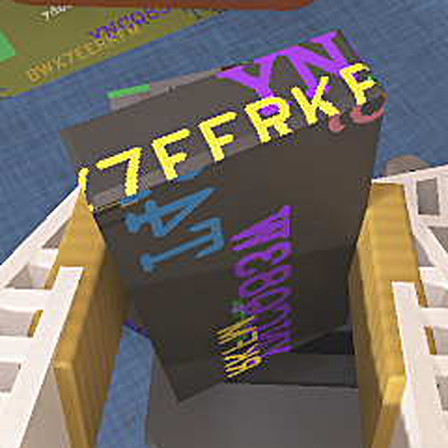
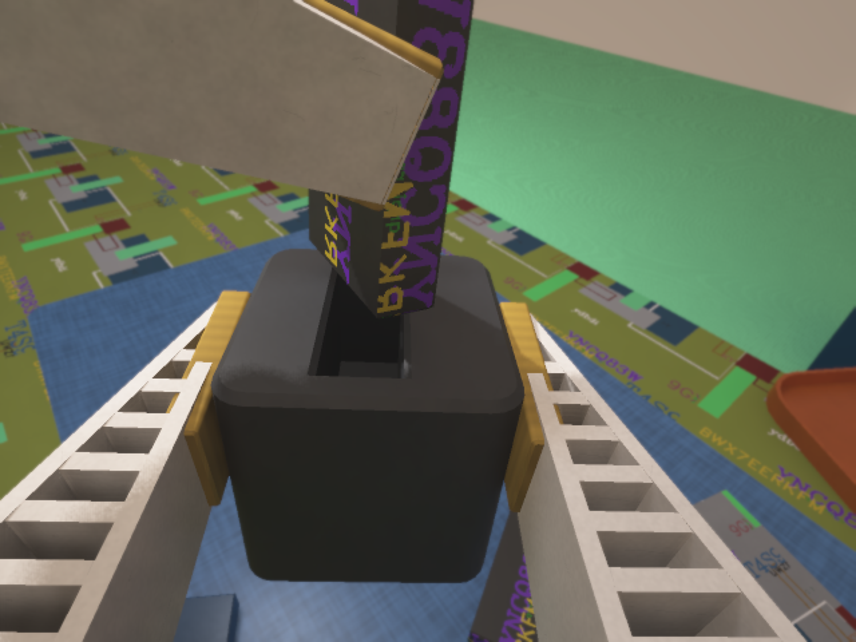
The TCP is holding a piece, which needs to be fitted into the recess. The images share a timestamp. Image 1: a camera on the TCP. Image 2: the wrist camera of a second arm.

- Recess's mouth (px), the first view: [287, 342]
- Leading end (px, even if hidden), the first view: [252, 337]
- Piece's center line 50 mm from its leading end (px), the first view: [235, 196]
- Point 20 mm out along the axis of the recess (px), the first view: [291, 304]
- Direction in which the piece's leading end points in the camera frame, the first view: [0.02, 0.54, 0.84]
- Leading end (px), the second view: [365, 274]
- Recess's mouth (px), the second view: [366, 309]
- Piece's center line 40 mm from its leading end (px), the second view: [376, 48]
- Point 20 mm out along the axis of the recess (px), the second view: [367, 211]
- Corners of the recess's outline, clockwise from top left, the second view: [338, 261], [403, 264], [404, 374], [315, 371]
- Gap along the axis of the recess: 0.0040 m
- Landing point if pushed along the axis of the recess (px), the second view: [364, 291]
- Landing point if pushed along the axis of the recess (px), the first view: [253, 344]

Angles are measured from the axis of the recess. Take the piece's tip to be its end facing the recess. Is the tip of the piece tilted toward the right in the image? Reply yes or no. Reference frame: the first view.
yes

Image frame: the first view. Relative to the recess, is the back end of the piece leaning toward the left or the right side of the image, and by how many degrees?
Toward the left side, 2 degrees

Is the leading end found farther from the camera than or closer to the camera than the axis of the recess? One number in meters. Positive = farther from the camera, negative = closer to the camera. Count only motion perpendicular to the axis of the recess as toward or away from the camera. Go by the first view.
-0.0008

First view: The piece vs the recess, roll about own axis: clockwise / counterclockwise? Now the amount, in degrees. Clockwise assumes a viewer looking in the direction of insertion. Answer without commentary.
Counterclockwise, 27°

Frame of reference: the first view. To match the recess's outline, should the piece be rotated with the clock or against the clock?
with

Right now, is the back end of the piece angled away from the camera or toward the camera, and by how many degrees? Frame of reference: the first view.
Away from the camera, 2 degrees

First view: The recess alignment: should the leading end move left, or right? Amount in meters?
Right, 0.0066 m

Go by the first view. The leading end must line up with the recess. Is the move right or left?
Right

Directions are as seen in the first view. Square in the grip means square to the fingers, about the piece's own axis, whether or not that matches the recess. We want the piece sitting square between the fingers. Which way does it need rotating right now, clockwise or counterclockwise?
It needs rotating clockwise, by 27°.

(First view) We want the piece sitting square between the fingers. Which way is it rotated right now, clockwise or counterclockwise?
Right now it's rotated counterclockwise, by 27°.
